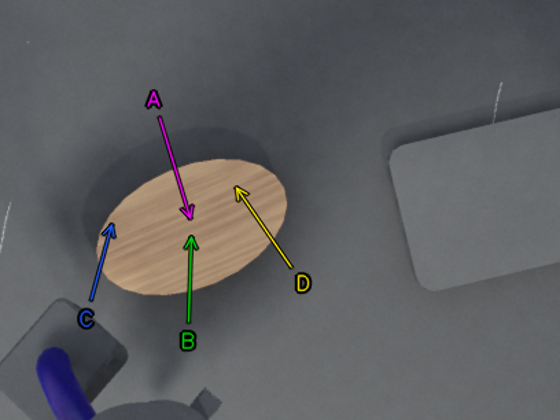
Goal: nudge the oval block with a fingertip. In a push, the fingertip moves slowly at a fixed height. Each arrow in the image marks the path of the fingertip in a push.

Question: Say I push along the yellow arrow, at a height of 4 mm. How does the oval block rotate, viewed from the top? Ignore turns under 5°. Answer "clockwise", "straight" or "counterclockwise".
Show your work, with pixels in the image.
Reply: The push goes from (291, 267) to (236, 188).
In the image, it goes mostly up.
The center of mass is at (191, 226).
The push's line passes right of the center of mass.
Pushing up, right of the center of mass, turns it counterclockwise.
Answer: counterclockwise
